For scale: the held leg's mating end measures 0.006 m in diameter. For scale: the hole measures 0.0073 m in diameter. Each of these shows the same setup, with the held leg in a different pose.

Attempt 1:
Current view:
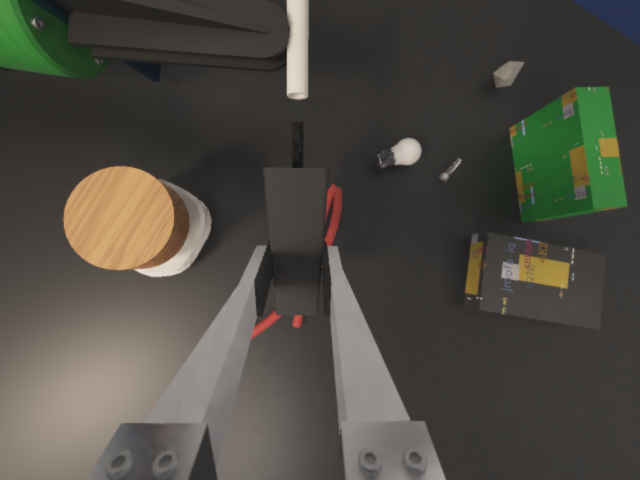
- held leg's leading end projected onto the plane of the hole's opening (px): x=297, y=95

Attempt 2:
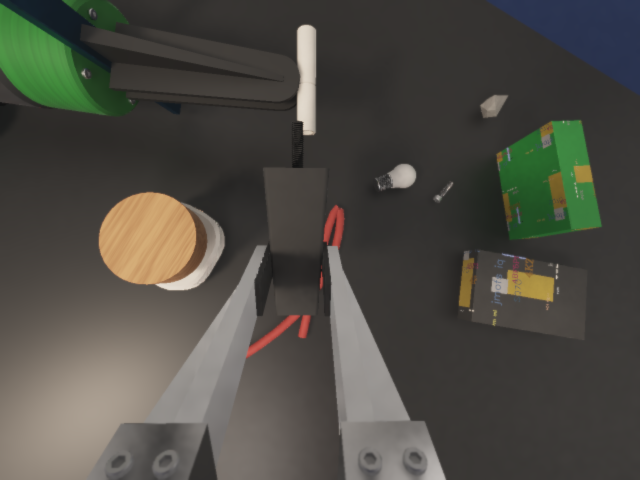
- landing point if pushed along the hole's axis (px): x=297, y=120

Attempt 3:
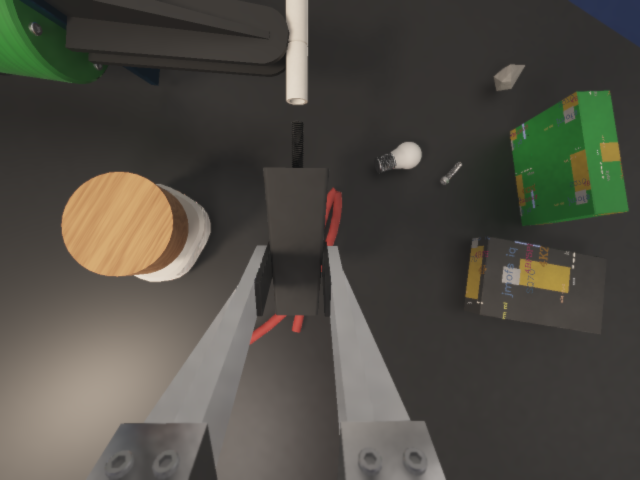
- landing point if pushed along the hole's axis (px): x=297, y=102

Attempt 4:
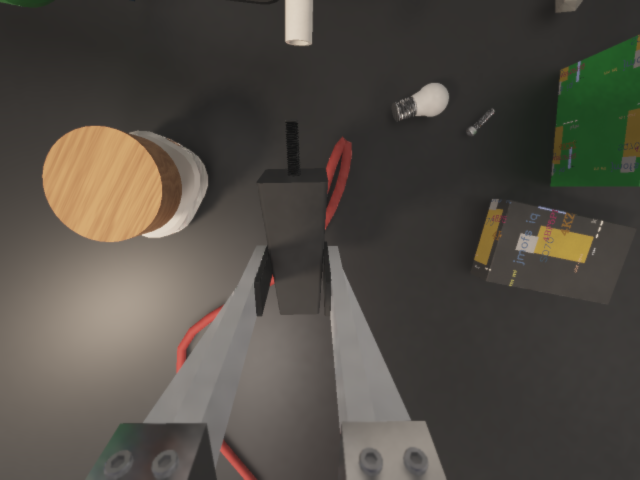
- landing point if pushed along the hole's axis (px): x=291, y=44
